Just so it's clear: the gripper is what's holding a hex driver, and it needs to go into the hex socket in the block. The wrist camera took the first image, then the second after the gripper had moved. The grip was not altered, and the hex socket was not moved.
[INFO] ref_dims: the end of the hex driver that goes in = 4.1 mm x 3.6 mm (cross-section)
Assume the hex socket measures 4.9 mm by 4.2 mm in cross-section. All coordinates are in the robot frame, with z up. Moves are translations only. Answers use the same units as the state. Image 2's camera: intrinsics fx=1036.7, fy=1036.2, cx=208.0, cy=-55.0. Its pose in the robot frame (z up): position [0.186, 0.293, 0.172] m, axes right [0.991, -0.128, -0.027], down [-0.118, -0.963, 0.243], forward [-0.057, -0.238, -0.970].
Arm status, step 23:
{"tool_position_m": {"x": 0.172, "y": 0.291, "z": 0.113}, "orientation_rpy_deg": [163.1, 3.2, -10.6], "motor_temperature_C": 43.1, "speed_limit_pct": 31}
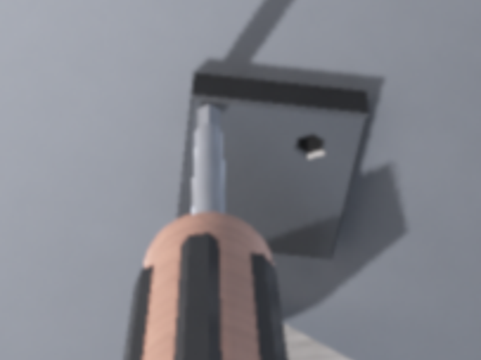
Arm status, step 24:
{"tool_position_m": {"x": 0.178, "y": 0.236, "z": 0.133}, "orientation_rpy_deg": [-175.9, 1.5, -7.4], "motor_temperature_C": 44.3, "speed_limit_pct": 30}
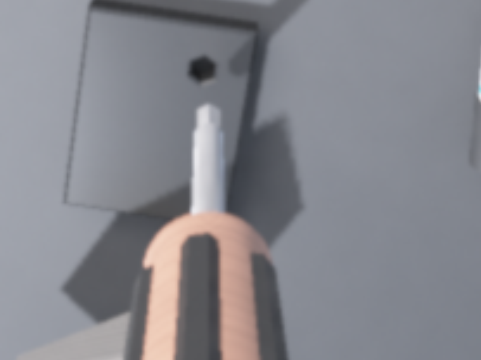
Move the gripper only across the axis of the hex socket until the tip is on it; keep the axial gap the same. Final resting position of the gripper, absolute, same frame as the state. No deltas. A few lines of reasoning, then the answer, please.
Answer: Now at {"x": 0.178, "y": 0.236, "z": 0.133}
Move by {"x": -0.001, "y": 0.004, "z": 0.000}
x: 0.178 - 0.001 = 0.177
y: 0.236 + 0.004 = 0.240
z: 0.133 + 0.000 = 0.133
So: {"x": 0.177, "y": 0.240, "z": 0.133}
